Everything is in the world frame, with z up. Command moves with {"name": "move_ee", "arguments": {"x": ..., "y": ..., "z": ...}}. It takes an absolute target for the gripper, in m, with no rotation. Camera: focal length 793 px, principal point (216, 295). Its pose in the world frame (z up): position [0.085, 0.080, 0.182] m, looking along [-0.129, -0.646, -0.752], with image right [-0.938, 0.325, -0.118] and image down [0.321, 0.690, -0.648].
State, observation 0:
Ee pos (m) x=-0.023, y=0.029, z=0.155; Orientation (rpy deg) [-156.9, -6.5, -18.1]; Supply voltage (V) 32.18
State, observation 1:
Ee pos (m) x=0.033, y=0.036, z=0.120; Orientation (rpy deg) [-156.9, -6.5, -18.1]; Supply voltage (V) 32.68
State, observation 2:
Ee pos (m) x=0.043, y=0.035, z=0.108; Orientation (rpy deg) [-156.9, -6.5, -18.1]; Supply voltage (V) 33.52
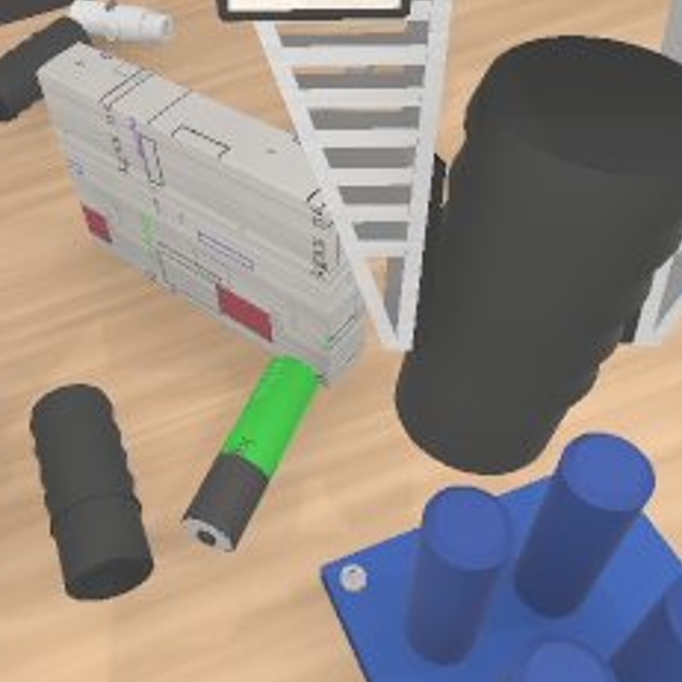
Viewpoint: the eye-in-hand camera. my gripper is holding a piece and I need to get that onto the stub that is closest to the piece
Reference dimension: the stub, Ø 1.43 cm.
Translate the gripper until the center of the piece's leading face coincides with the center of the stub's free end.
{"name": "move_ee", "arguments": {"x": 0.041, "y": 0.038, "z": 0.078}}
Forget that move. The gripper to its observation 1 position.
{"name": "move_ee", "arguments": {"x": 0.033, "y": 0.036, "z": 0.120}}
